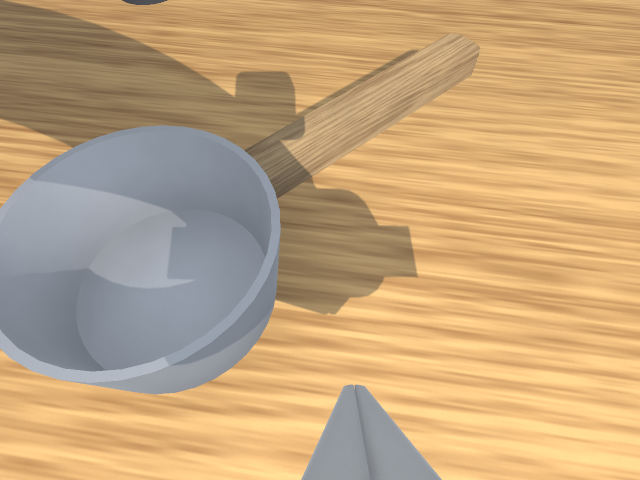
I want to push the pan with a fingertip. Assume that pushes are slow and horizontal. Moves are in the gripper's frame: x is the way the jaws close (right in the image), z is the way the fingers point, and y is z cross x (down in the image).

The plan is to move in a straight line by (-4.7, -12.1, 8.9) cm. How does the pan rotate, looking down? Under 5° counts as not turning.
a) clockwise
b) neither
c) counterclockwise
c

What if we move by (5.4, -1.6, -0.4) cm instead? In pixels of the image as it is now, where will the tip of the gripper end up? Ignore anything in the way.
(530, 348)

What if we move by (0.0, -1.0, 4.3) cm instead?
(347, 323)

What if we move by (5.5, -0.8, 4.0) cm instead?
(479, 330)

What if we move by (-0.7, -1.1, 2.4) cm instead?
(330, 335)

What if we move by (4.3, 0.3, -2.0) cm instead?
(513, 435)

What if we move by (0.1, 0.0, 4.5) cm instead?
(349, 343)

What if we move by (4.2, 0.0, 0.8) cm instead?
(473, 381)

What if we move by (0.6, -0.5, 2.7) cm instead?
(363, 347)
